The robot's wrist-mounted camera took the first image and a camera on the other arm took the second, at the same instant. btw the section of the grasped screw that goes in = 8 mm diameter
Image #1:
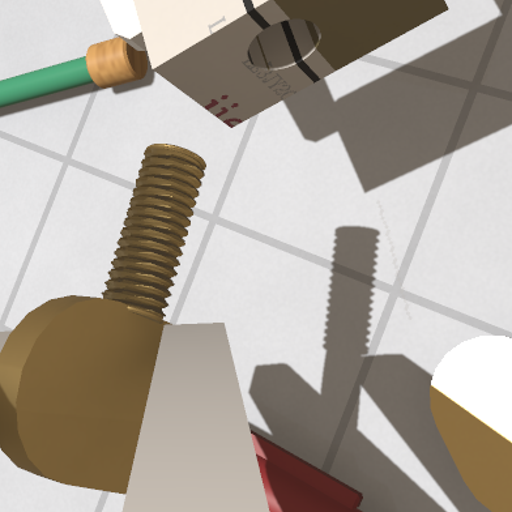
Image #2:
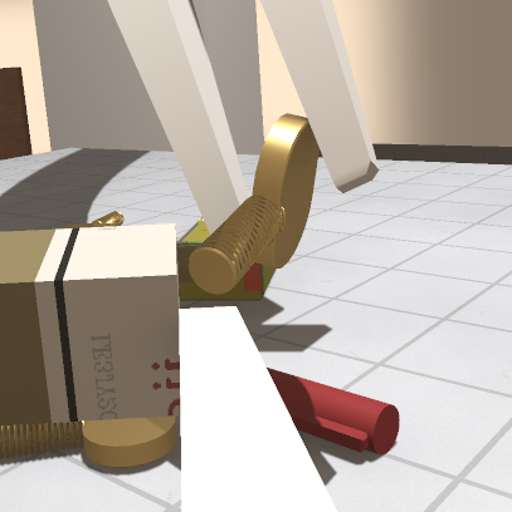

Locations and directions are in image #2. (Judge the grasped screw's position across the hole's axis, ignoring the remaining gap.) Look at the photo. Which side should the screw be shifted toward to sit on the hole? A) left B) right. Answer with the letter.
A
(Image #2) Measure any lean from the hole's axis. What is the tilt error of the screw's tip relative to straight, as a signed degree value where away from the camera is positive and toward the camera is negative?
+11.3°
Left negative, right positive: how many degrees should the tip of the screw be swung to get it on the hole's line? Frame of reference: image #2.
28.1°
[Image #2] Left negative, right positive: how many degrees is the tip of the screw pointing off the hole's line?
-28.1°
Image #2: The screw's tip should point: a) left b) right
b
